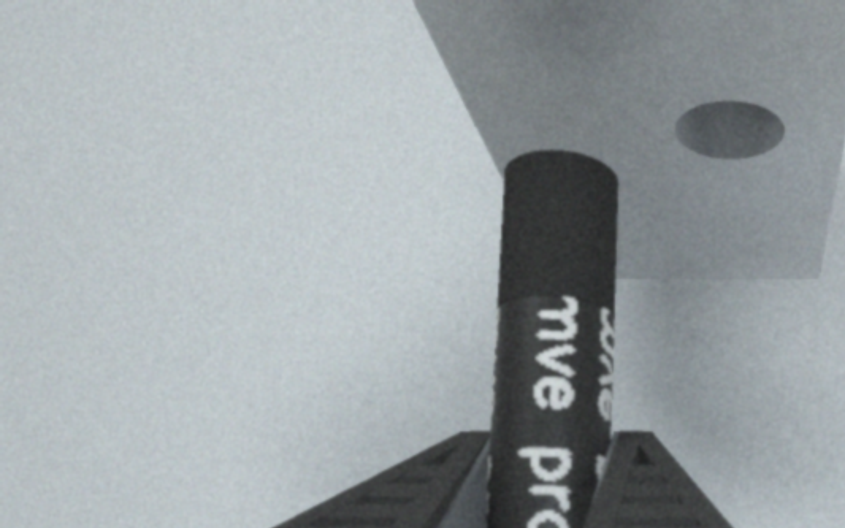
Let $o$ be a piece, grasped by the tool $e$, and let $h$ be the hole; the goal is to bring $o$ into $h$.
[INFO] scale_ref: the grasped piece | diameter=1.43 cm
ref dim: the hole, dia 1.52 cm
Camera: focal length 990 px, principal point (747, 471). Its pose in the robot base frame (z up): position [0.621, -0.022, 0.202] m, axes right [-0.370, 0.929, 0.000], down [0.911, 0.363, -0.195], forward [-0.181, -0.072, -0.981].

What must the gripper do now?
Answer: Move the piece 21.9 mm right and 6.6 mm farther from the camera. Then slide it straight in.
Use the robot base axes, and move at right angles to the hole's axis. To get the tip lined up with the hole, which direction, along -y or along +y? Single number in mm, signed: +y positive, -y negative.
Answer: 19.6
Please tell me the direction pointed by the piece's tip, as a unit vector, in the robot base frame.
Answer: [-0.93, -0.37, 0.00]
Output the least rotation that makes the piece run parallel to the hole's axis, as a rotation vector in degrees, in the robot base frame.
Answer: [0, 0, 0]
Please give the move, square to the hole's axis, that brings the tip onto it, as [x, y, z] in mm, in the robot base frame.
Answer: [-7.8, 19.6, -8.9]
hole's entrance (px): (729, 131)
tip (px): (562, 176)
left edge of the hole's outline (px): (674, 128)
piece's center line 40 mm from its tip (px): (549, 486)
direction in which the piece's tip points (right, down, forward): [0.00, -0.98, 0.20]
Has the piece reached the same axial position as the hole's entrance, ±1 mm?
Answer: no
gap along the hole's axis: 11.4 mm
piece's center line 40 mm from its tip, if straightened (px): (549, 486)
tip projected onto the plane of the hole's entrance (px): (565, 94)
